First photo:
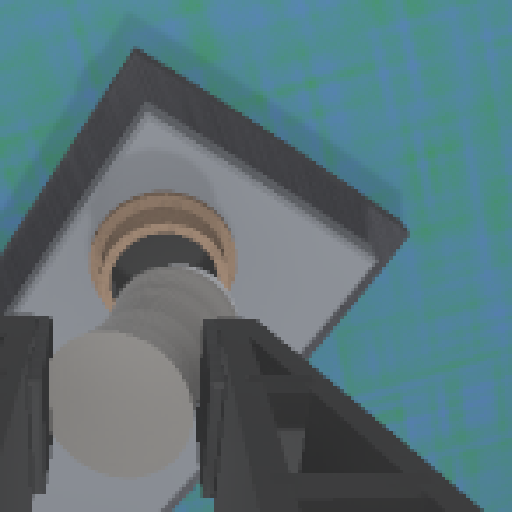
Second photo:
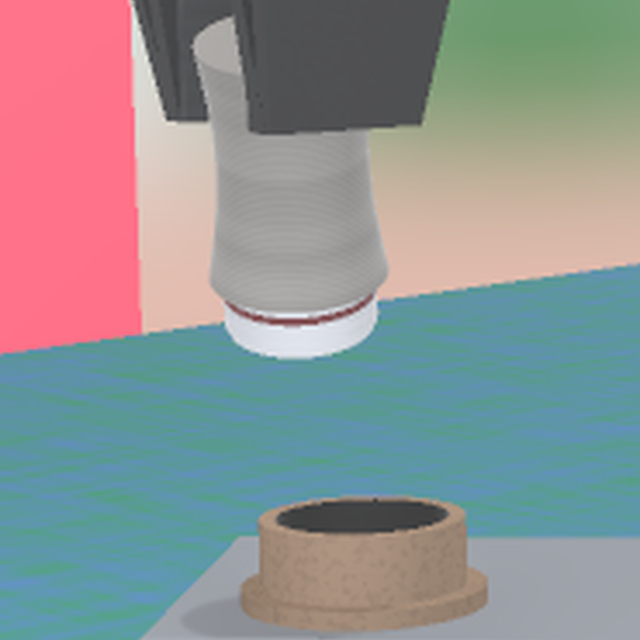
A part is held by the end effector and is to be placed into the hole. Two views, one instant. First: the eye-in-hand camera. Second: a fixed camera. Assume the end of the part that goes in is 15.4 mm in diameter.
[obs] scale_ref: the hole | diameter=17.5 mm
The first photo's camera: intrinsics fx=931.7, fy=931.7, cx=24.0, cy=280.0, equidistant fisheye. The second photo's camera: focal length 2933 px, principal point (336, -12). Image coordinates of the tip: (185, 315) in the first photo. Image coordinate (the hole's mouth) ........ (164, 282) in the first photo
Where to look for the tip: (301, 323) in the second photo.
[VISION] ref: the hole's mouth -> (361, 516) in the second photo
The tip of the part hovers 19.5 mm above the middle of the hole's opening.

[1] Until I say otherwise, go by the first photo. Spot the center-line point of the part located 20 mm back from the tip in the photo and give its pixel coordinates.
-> (143, 370)

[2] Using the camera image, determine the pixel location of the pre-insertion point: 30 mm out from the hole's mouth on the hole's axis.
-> (170, 386)

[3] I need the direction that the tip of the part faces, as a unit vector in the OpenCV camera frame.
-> [0.41, -0.30, 0.86]

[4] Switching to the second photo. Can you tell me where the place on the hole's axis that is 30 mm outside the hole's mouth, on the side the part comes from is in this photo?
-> (352, 217)

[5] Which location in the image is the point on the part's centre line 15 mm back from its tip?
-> (294, 187)

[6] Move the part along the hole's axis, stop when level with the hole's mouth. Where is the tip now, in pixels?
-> (308, 517)

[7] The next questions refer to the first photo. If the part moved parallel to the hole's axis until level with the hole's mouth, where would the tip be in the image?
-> (179, 255)

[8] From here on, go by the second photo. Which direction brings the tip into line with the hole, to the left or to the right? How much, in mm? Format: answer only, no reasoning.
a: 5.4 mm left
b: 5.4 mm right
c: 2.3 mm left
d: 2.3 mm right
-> b

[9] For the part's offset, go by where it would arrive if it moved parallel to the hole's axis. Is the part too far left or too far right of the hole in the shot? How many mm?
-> Left, 5.4 mm

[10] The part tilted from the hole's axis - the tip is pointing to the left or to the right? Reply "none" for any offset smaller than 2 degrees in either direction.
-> none

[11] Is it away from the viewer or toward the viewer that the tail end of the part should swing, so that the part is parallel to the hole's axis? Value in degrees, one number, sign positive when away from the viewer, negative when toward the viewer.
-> 19.7

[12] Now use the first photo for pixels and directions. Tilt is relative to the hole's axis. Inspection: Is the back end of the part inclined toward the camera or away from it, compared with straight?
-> The back end is inclined 10.5° toward the camera.

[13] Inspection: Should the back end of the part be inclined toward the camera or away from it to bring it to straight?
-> The back end should be inclined 10.5° away from the camera.
